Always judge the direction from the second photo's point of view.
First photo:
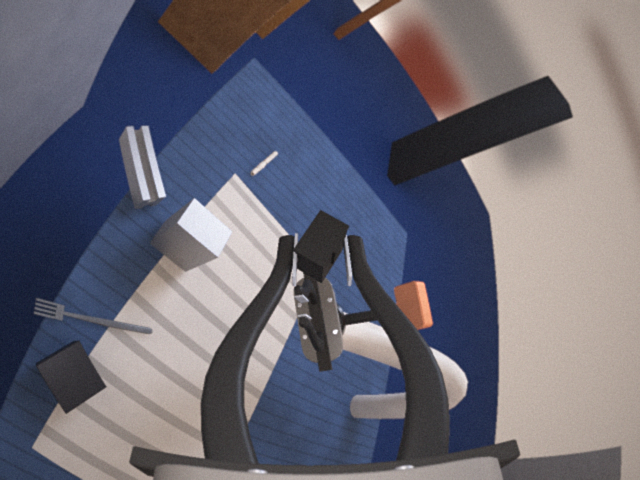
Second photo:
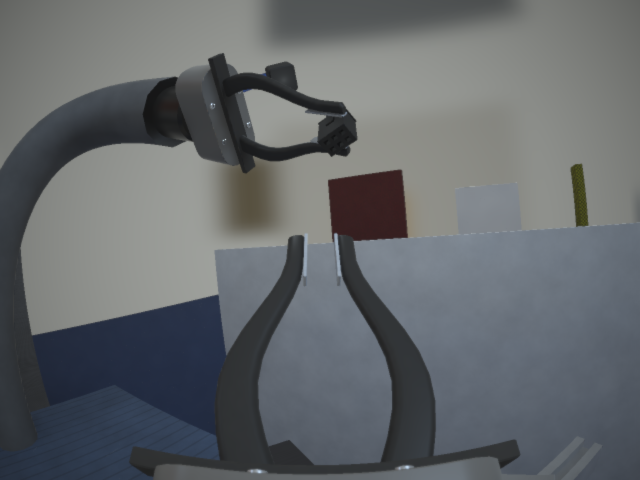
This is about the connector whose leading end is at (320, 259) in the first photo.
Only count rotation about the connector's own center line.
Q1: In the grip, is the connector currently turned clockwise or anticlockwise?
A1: Anticlockwise
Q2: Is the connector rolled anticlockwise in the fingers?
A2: Yes
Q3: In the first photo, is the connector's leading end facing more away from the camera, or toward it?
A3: Away
